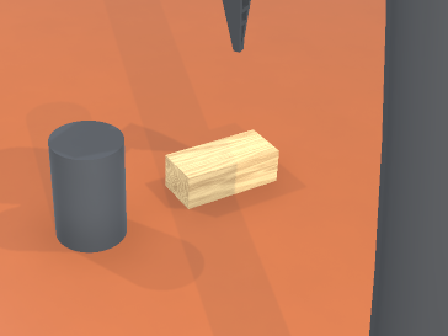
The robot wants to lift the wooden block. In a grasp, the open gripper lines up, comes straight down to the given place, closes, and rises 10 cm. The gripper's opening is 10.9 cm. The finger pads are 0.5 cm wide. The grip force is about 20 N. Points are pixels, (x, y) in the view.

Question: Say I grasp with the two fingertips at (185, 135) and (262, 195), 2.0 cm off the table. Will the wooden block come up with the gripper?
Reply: Yes.
